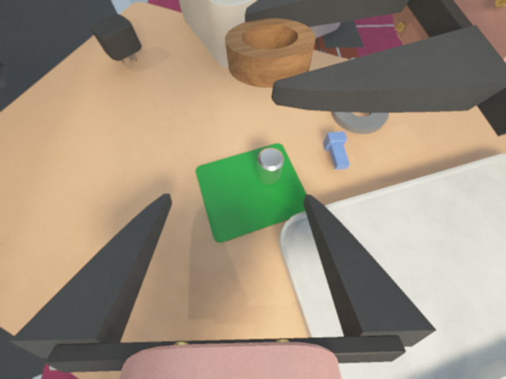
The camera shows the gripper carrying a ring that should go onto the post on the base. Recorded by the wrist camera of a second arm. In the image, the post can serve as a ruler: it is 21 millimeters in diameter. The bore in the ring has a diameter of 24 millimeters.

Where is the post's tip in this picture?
(270, 157)
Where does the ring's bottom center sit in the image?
(268, 65)
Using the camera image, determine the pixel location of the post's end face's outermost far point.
(271, 148)
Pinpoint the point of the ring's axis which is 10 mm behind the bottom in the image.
(269, 40)
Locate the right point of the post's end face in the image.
(281, 158)
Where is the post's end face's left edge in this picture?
(260, 156)
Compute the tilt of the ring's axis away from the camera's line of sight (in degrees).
64
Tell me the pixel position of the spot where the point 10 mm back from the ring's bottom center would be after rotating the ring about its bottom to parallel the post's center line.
(270, 42)
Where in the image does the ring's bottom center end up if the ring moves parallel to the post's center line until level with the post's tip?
(261, 153)
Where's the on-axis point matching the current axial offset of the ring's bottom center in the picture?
(284, 70)
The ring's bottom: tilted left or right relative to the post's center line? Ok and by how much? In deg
3° right
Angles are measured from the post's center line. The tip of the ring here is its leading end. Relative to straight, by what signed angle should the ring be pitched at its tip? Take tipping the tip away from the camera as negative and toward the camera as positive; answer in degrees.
-9°
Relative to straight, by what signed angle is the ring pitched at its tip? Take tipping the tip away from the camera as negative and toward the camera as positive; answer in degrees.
+9°
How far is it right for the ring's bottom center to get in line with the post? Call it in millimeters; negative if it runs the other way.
7.6
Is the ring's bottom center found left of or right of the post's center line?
left
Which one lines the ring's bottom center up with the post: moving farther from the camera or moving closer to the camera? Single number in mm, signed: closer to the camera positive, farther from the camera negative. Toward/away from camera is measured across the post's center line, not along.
2.8
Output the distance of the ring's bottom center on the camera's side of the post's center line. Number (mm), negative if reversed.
-2.8
